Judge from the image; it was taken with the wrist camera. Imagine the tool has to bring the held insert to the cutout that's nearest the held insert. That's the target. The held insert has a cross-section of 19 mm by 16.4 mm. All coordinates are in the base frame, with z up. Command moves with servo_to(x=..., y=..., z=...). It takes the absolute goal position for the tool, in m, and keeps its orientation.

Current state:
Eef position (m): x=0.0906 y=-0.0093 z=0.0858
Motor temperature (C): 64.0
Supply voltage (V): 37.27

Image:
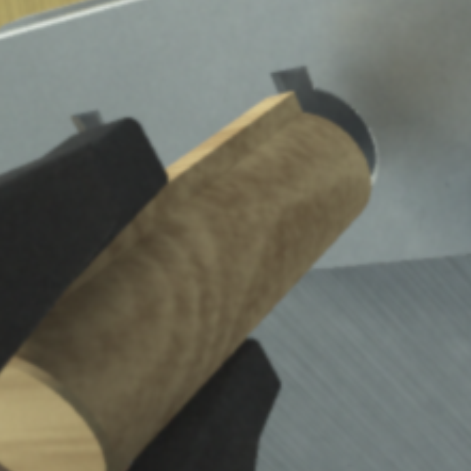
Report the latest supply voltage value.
37.27 V

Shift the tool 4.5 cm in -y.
servo_to(x=0.0906, y=-0.0543, z=0.0858)
